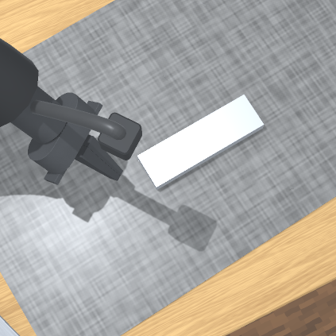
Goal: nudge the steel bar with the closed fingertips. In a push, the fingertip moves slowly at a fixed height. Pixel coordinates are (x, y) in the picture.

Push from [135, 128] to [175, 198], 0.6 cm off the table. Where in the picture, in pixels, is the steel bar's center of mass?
[200, 141]

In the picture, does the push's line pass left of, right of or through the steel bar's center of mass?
Left of it

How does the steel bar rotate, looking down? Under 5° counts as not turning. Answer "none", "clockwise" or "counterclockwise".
counterclockwise
